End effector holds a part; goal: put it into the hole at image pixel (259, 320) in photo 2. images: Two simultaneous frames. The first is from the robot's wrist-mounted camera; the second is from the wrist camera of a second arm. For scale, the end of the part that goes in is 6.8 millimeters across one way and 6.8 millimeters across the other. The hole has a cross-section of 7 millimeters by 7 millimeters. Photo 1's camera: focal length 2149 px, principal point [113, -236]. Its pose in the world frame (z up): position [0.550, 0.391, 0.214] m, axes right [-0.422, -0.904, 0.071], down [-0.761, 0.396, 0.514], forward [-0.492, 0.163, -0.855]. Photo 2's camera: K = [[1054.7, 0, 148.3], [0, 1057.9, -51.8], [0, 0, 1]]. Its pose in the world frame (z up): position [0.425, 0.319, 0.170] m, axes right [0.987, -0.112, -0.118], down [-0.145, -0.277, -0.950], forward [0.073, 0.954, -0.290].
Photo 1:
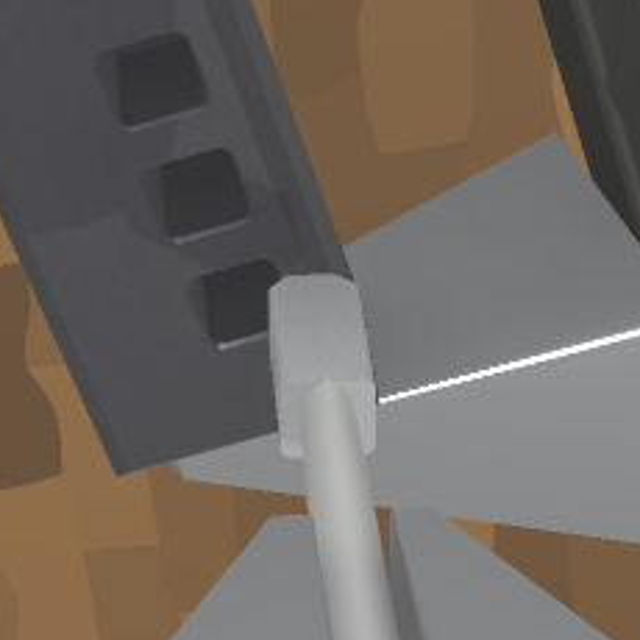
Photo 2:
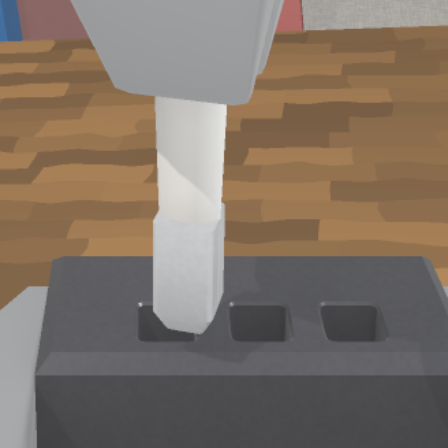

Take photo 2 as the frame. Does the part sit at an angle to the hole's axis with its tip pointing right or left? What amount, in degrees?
0°
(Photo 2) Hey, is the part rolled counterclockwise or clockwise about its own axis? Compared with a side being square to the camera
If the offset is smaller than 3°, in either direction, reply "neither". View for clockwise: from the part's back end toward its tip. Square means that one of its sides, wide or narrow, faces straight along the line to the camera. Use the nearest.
Clockwise
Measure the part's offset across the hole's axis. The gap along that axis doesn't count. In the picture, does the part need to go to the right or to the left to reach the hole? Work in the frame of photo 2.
It needs to go to the right.
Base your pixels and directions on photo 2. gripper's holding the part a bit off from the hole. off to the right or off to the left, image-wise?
to the left
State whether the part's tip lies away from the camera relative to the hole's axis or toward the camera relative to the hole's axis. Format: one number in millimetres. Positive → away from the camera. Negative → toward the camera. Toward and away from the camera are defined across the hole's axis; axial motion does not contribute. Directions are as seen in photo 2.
-7
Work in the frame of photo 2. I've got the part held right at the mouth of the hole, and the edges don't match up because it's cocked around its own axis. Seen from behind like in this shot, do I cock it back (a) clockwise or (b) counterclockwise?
b
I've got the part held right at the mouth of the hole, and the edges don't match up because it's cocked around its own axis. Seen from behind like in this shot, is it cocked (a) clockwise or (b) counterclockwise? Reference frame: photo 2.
a
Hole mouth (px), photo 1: [198, 195]
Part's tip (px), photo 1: [310, 297]
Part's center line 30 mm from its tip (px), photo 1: [354, 601]
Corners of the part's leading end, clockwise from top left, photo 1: [281, 276], [338, 273], [338, 318], [282, 320]
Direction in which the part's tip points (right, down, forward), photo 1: [-0.01, -0.42, 0.91]
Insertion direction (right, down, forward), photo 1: [-0.02, -0.42, 0.91]
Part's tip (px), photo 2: [188, 320]
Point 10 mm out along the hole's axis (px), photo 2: [262, 246]
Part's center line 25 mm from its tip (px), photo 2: [190, 115]
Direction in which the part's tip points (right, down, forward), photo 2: [0.00, 0.96, 0.27]
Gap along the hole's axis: 4 mm
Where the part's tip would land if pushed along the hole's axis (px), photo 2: [188, 353]
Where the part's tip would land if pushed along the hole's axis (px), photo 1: [304, 261]
